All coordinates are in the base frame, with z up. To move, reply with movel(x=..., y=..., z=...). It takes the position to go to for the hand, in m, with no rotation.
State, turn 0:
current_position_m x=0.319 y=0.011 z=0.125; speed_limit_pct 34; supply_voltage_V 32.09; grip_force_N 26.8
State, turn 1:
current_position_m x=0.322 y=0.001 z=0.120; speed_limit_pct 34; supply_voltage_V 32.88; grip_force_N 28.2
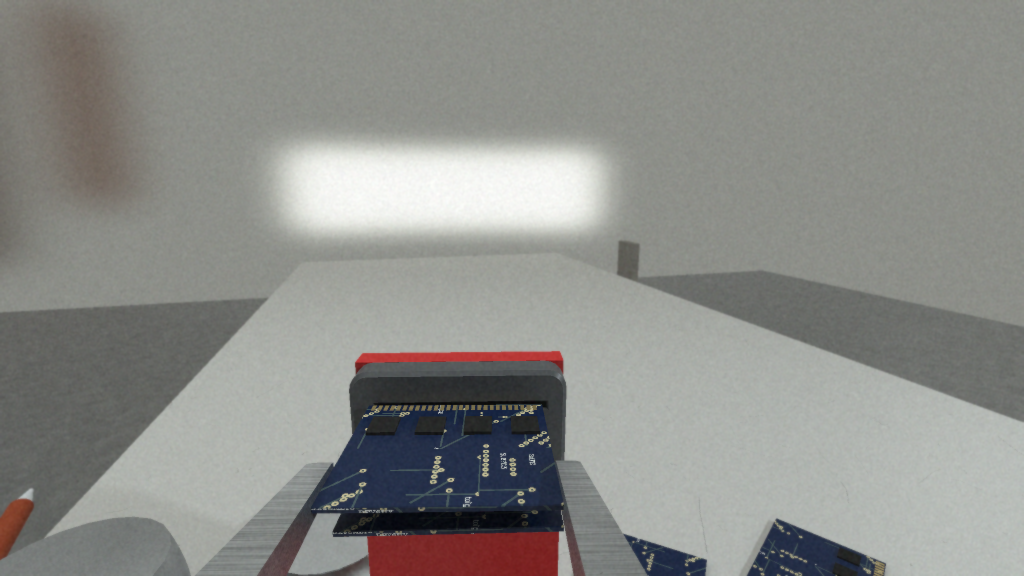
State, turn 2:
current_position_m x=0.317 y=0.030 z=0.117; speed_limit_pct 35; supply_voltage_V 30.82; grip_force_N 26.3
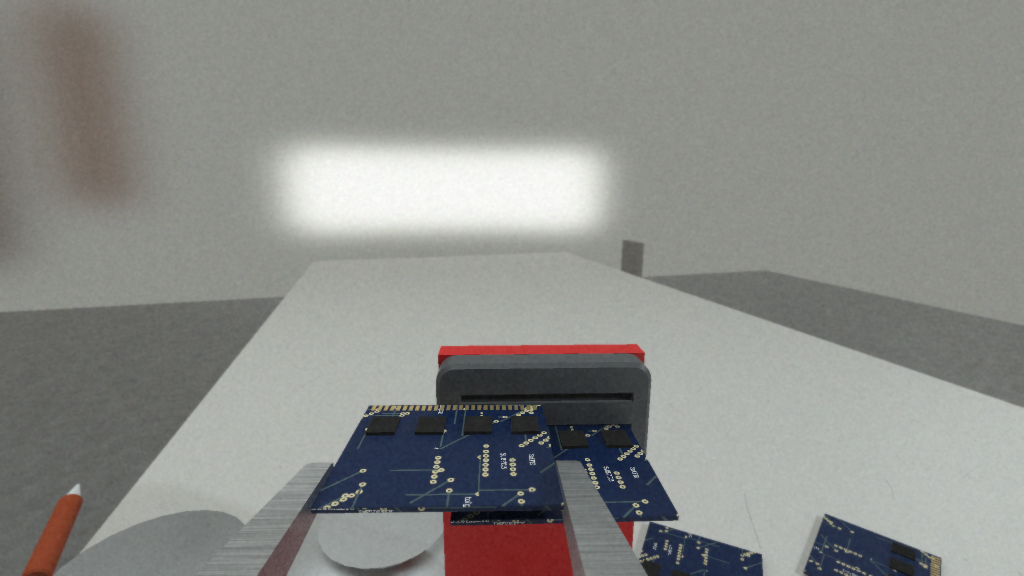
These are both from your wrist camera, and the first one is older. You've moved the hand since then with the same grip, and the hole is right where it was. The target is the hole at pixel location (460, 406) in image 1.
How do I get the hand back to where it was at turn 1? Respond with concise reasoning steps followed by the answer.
Now at x=0.317 y=0.030 z=0.117
Move by x=0.005 y=-0.029 z=0.003
x: 0.317 + 0.005 = 0.322
y: 0.030 - 0.029 = 0.001
z: 0.117 + 0.003 = 0.120
Answer: movel(x=0.322, y=0.001, z=0.120)
